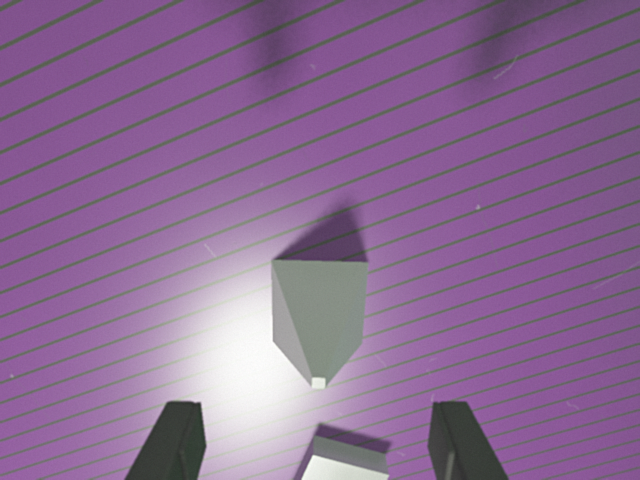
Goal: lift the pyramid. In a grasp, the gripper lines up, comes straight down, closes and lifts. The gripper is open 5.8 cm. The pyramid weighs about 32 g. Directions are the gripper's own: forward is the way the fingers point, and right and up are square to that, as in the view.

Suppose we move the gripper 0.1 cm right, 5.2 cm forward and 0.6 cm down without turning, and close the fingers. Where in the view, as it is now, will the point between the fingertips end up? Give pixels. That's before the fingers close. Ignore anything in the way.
[318, 328]

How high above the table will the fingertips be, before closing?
3.6 cm

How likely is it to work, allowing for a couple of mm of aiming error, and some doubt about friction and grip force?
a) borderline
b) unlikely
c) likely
c

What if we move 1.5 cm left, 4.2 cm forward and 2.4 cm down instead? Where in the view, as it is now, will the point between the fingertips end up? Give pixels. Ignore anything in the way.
[275, 387]

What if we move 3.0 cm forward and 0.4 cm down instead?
[317, 363]
